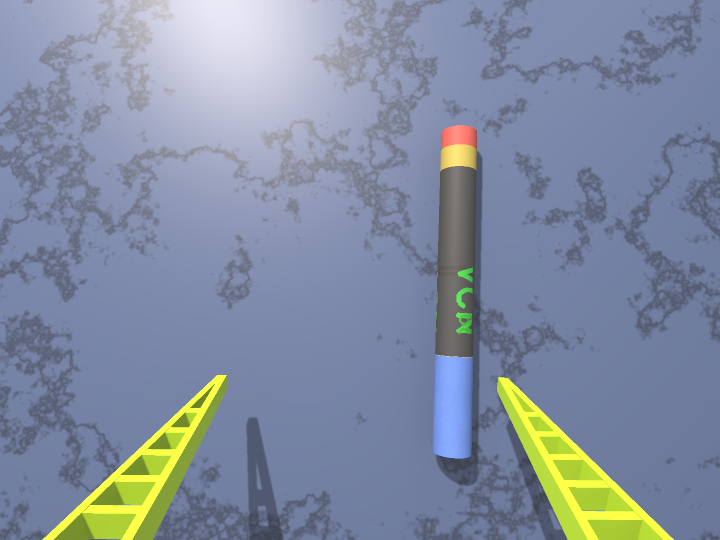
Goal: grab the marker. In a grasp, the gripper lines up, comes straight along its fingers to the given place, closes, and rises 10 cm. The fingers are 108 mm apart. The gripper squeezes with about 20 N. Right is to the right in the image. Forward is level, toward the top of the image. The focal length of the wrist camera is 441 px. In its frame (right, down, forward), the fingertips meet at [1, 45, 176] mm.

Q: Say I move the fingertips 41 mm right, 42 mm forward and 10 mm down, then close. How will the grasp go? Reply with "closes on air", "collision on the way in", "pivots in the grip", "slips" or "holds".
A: holds
